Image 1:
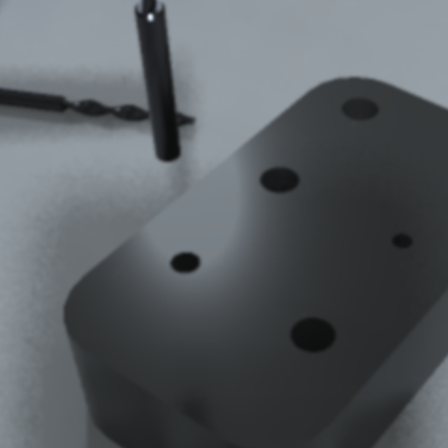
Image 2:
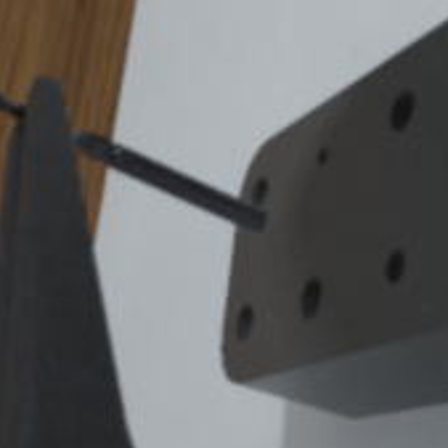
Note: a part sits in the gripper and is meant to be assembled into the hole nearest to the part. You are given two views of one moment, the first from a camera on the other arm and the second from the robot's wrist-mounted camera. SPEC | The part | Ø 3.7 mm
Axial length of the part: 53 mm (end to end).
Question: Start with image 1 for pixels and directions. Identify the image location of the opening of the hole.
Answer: (185, 262)

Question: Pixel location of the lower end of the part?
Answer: (168, 154)

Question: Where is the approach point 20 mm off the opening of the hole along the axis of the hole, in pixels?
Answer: (174, 161)

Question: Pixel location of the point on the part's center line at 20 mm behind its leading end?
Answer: (153, 35)

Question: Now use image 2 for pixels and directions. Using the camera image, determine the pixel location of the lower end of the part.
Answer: (260, 222)

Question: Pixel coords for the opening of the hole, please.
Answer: (395, 266)

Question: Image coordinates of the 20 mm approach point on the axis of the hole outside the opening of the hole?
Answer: (268, 225)

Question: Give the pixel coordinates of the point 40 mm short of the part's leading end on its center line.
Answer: (6, 106)

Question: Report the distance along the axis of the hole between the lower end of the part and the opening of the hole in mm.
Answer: 21.6 mm

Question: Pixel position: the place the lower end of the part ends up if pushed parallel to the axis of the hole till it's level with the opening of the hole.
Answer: (398, 267)

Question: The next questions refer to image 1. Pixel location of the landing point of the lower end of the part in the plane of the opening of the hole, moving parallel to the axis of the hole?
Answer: (181, 264)

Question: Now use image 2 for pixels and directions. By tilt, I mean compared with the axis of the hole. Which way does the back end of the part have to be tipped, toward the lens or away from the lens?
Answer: Away from the lens

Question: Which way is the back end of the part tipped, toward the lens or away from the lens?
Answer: Toward the lens

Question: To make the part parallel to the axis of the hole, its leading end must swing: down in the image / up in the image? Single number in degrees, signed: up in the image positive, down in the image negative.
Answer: 6

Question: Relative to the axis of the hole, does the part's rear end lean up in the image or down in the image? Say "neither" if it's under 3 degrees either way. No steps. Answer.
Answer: up

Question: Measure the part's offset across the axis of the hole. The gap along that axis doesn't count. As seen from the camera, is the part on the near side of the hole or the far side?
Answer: near

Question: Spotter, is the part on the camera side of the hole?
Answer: Yes

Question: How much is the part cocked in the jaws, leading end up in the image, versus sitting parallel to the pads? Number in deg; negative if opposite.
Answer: -7
